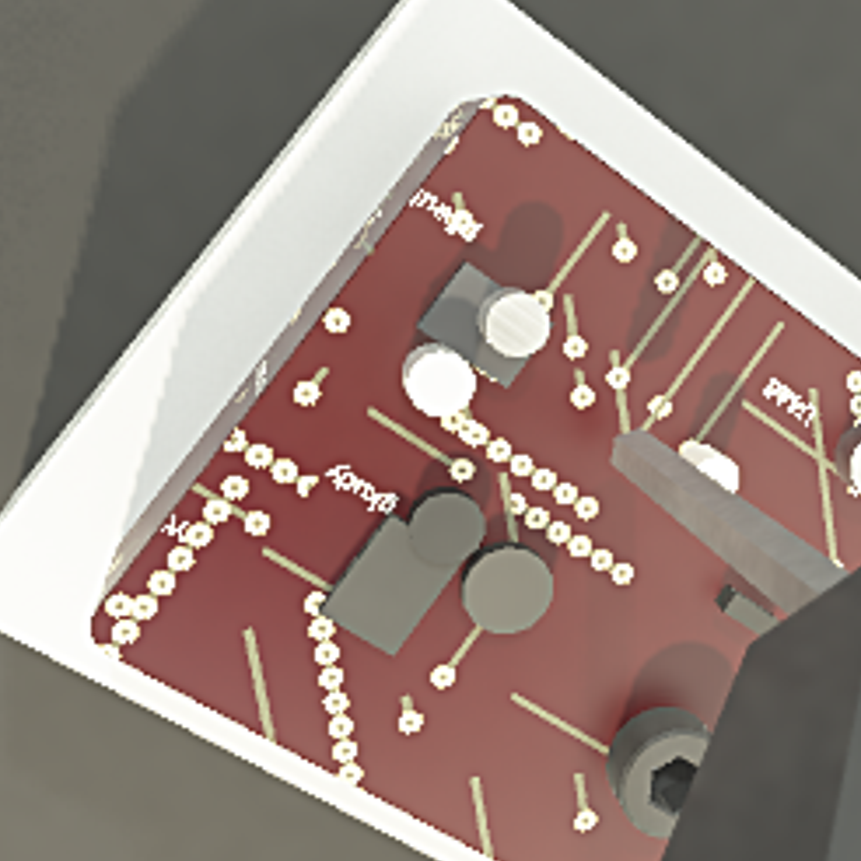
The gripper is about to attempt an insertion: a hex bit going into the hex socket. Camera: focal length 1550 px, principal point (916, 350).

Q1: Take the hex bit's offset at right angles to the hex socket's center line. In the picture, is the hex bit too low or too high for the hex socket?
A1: It's too high in the picture.
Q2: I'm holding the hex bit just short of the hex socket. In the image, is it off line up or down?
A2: up
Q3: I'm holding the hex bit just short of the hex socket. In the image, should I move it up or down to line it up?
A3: down
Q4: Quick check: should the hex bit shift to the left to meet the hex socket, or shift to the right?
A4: It should shift to the right.
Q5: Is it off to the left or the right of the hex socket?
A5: left
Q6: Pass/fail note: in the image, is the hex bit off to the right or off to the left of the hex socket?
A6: Off to the left
